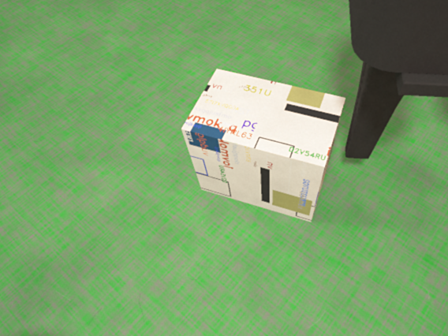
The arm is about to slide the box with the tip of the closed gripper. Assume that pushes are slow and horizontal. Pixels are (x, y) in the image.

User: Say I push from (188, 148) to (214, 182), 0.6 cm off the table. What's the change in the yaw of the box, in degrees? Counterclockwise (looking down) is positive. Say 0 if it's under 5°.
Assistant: 20
